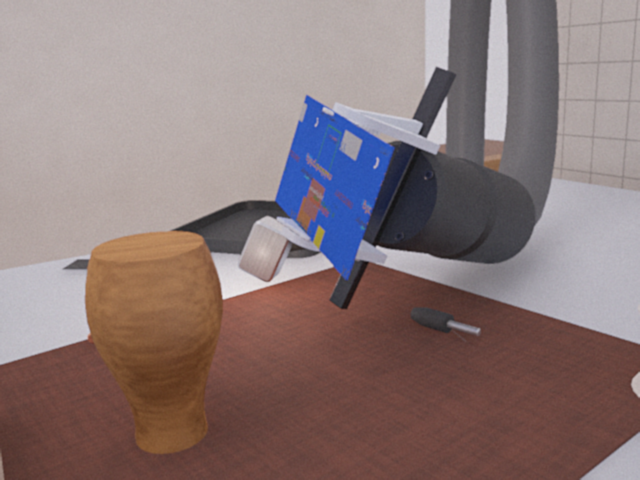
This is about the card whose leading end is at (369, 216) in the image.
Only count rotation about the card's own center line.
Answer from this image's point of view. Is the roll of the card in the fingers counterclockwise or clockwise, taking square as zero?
counterclockwise
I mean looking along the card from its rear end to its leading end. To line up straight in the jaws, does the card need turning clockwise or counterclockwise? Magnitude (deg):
7° counterclockwise
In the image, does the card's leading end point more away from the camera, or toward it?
toward
